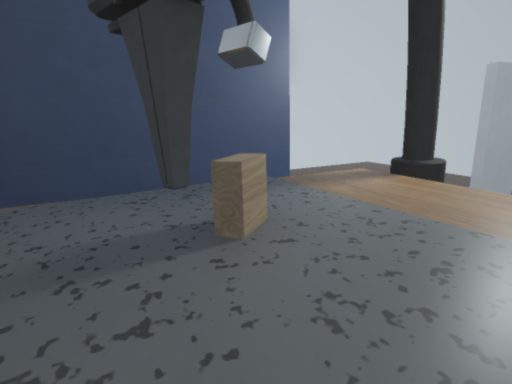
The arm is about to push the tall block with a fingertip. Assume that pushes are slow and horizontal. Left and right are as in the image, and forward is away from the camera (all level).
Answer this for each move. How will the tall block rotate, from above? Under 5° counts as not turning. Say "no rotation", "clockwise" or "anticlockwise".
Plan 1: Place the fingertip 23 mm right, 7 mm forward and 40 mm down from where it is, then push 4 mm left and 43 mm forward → clockwise
